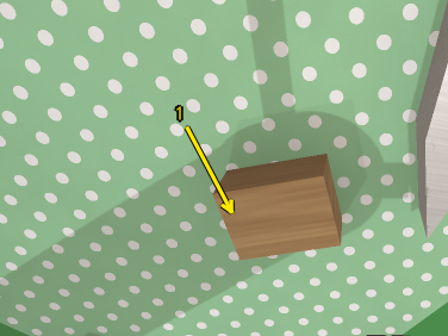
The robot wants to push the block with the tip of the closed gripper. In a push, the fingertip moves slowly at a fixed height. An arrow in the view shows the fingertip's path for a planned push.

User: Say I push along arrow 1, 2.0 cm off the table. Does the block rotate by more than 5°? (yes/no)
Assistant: yes

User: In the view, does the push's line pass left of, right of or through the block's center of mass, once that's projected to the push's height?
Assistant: Left of it
